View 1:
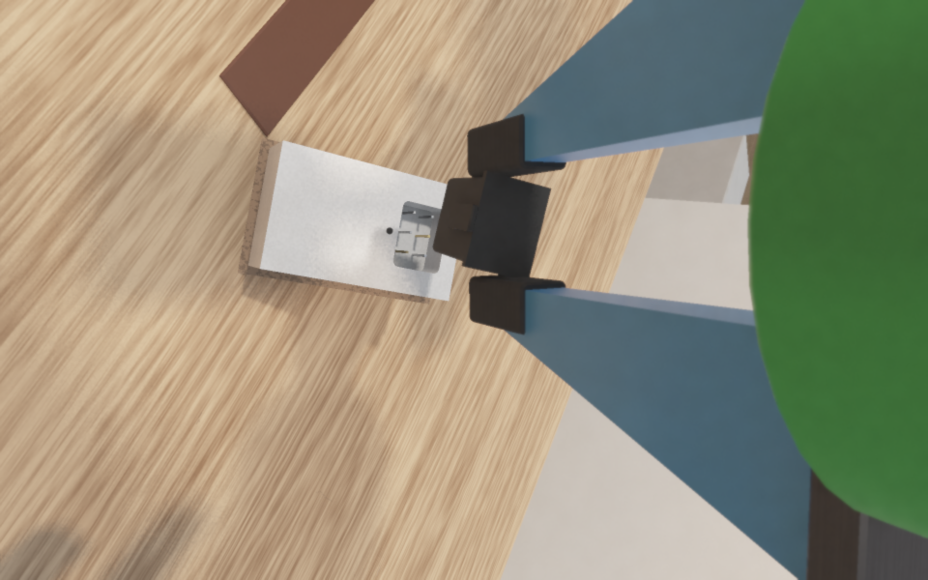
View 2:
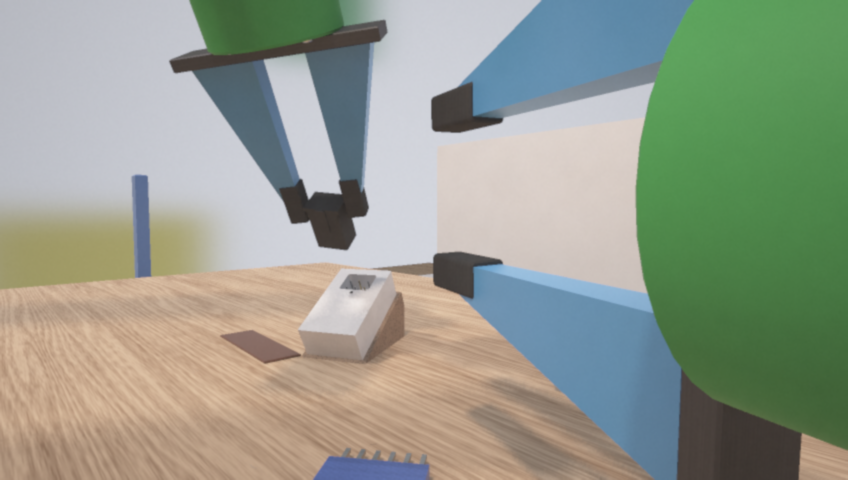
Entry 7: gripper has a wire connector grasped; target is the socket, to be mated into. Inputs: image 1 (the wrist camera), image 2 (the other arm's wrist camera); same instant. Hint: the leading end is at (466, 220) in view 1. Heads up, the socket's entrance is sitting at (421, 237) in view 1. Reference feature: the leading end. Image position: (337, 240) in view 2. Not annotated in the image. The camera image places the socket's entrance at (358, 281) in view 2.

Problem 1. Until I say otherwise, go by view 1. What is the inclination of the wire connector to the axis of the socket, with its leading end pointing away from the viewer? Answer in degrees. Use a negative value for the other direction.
10
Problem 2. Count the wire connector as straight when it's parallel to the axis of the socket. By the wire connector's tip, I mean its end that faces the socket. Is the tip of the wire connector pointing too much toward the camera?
No
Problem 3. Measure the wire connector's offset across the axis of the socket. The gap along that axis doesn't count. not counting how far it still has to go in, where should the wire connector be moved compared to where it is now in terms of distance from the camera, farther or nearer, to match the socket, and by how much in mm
farther, 1.5 mm
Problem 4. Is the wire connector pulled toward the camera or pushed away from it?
pulled
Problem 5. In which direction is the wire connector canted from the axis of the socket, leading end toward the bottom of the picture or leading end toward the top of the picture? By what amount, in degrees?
up, 4 degrees
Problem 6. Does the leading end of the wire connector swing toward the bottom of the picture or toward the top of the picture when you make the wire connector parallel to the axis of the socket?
down
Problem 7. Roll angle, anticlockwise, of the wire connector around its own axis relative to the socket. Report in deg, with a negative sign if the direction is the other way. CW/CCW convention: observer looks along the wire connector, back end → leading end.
-1
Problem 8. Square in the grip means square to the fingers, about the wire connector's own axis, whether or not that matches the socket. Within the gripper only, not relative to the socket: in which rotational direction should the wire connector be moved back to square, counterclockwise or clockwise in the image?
Counterclockwise
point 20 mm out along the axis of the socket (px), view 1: (451, 238)
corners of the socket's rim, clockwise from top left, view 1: (404, 199), (449, 211), (438, 274), (392, 265)
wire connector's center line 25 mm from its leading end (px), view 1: (502, 226)
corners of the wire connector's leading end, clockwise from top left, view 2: (328, 230), (357, 234), (347, 251), (317, 247)
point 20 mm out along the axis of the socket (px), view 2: (350, 254)
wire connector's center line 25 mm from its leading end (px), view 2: (327, 206)
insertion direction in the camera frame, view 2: [0.15, 0.84, 0.52]
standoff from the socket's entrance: 31.3 mm
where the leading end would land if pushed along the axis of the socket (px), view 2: (350, 283)
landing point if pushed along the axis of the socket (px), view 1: (416, 222)
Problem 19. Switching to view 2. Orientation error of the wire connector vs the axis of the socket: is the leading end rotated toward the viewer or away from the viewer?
away
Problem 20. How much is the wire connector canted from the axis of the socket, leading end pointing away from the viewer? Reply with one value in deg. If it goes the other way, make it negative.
11
